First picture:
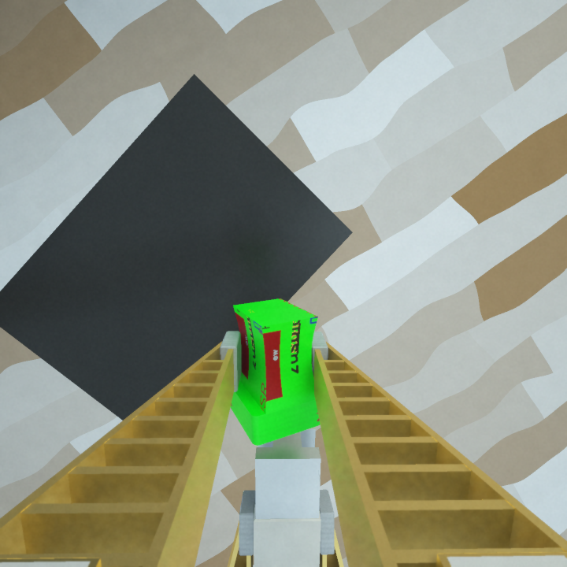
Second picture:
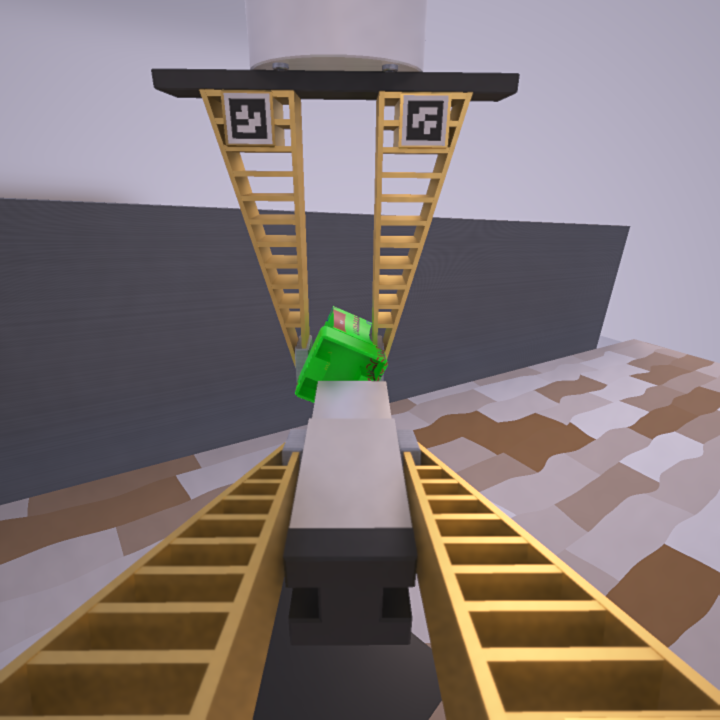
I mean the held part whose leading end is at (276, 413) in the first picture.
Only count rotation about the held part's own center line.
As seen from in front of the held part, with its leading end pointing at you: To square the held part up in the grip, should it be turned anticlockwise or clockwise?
Anticlockwise

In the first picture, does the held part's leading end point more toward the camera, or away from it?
Away

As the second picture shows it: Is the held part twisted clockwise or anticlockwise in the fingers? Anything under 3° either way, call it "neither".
Clockwise

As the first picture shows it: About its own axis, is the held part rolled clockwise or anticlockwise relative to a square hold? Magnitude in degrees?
Anticlockwise, 24.5°

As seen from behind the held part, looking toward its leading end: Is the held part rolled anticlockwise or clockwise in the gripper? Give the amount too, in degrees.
Anticlockwise, 24.5°
